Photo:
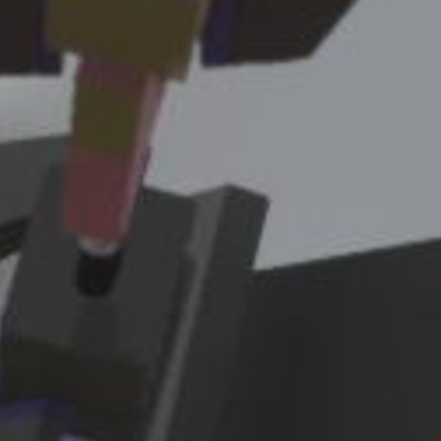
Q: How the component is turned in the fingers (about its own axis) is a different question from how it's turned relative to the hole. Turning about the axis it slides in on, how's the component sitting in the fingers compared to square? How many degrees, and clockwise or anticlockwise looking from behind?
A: 19 degrees clockwise

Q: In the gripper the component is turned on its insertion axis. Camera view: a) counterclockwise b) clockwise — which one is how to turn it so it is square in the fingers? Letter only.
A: a

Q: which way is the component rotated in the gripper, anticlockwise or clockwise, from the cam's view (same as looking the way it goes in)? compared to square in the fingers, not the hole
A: clockwise
